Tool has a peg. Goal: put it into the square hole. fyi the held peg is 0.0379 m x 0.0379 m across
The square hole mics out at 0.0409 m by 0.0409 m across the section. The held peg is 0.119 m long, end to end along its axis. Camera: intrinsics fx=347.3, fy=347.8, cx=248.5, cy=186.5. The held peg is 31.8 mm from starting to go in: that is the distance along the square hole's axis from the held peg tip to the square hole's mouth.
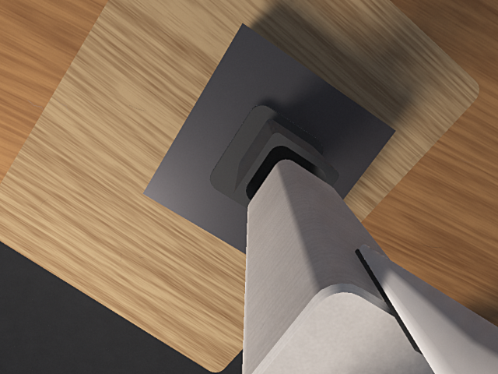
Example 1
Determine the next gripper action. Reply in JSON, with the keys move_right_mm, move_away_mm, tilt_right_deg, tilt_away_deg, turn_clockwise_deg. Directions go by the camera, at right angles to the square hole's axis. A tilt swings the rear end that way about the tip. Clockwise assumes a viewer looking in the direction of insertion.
{"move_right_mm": -0.1, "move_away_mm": -0.1, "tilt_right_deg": 0, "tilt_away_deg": 0, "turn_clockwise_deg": 0}
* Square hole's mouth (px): (285, 185)
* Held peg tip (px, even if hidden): (291, 202)
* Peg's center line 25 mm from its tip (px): (297, 219)
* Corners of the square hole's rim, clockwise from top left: (277, 140), (331, 176), (293, 227), (240, 194)
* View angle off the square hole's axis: 17°
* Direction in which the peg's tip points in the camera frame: [0.01, -0.28, 0.96]
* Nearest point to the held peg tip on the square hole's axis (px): (291, 201)
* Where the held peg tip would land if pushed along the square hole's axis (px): (286, 185)
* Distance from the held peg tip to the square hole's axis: 0.1 mm
